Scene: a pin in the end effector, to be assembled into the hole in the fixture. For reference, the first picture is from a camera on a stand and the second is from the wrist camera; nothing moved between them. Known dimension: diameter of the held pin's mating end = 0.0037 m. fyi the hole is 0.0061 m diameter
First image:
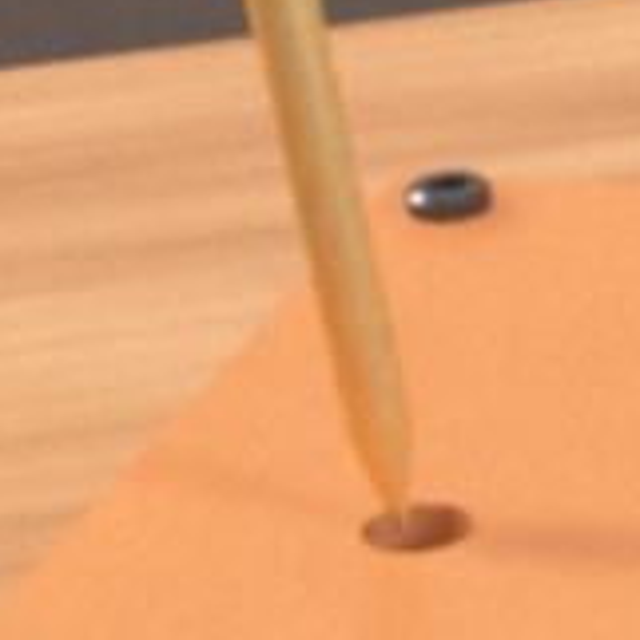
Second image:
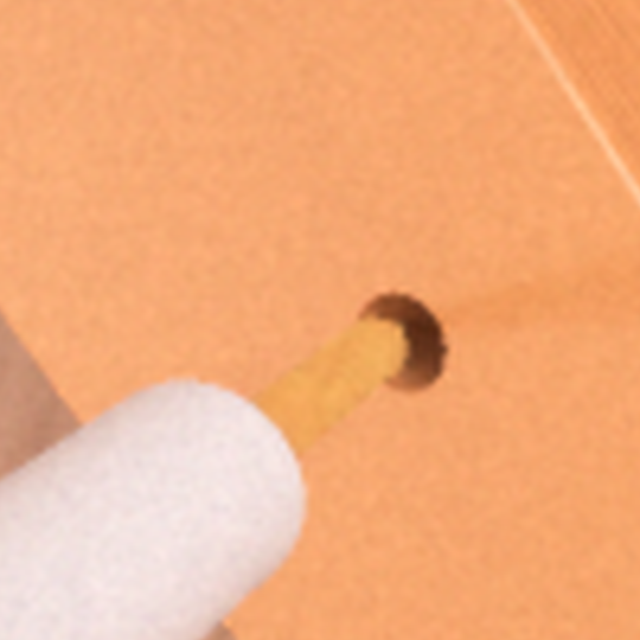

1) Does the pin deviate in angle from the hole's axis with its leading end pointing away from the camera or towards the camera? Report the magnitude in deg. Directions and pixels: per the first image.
10 degrees towards
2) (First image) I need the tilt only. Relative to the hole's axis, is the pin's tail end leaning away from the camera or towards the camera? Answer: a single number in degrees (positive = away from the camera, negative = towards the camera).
10
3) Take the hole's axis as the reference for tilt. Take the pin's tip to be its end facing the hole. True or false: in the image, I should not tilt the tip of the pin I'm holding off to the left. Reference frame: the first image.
False
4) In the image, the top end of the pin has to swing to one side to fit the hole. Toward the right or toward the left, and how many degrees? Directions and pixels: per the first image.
Toward the right, 7°
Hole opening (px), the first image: x=418, y=528
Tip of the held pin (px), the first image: x=402, y=529
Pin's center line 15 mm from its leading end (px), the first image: x=340, y=256
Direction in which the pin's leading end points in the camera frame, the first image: [0.21, 0.97, 0.11]
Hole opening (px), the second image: x=401, y=343
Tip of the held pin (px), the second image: x=399, y=329
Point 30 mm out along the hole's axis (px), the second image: x=130, y=463
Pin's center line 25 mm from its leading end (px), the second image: x=274, y=428
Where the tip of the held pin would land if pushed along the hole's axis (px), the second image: x=401, y=328
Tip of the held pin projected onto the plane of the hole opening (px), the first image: x=403, y=532
